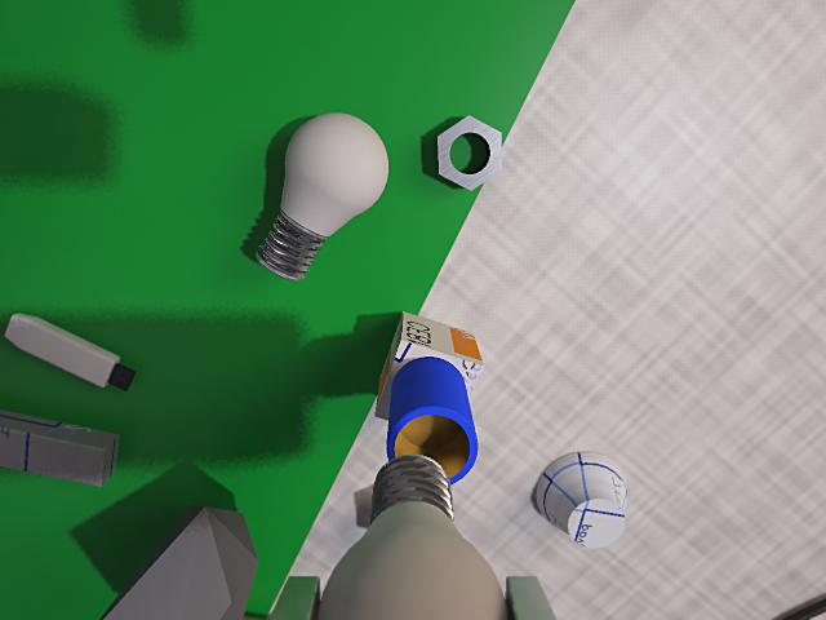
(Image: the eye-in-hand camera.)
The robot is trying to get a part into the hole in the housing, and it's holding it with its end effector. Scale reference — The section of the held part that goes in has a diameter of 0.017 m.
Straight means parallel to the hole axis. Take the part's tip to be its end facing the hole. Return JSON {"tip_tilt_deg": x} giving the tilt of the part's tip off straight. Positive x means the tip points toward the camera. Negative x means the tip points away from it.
{"tip_tilt_deg": 4}
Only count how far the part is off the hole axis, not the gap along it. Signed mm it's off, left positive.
5 mm
